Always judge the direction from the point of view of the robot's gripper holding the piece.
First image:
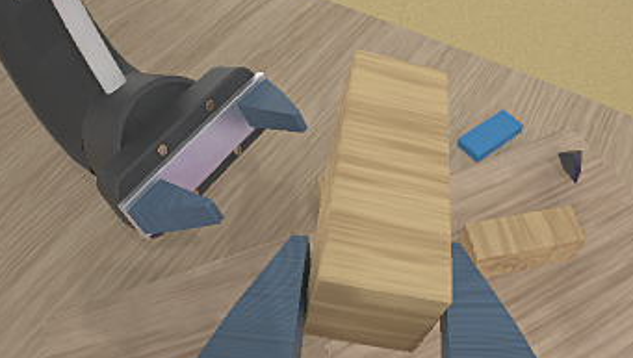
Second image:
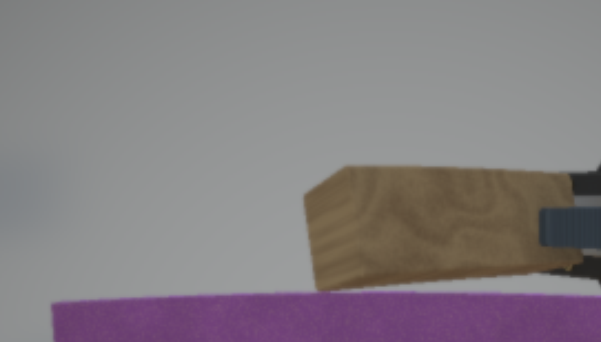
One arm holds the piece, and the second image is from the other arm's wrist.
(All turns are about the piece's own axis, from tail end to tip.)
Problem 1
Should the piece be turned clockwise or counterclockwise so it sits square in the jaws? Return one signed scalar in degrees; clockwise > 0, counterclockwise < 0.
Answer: -13

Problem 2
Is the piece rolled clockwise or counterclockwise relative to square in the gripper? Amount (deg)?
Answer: Clockwise, 13°
